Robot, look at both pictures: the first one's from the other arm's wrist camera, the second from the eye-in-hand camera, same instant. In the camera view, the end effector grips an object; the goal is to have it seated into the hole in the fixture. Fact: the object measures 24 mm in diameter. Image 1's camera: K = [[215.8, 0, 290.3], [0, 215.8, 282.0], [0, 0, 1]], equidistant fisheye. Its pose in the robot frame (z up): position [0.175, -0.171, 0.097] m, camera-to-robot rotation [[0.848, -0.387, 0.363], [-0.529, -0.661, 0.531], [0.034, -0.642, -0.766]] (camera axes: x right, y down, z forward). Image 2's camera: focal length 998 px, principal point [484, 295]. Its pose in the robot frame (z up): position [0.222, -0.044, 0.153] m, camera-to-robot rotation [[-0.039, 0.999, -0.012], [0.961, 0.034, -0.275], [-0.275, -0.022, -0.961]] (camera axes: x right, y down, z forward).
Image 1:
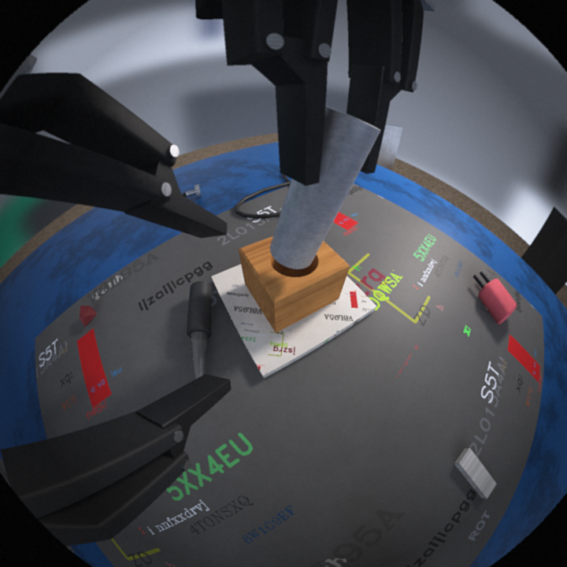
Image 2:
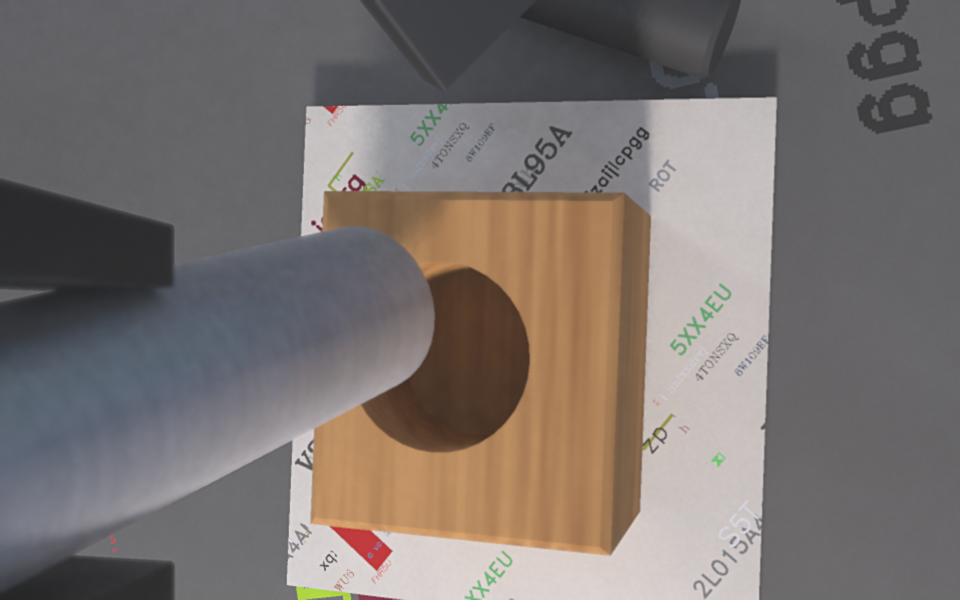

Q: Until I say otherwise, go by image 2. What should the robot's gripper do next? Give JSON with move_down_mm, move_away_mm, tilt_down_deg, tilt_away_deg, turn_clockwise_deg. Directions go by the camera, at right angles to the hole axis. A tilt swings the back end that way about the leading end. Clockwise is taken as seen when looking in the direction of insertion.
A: {"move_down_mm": 7.5, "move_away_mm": -6.4, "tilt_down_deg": -11, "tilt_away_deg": -10, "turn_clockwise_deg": 0}
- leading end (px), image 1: [291, 252]
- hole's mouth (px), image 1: [294, 259]
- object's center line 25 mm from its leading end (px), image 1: [307, 214]
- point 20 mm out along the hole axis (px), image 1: [296, 232]
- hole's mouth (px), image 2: [436, 356]
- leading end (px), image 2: [360, 309]
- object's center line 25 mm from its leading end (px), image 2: [250, 349]
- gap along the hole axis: 14.4 mm
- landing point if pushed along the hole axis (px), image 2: [396, 310]
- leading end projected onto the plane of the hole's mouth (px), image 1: [290, 270]

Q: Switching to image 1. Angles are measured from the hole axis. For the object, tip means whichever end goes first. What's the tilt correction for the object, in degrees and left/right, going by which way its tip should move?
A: 14.9° right

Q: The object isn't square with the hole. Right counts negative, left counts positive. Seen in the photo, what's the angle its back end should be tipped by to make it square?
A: 14.9°
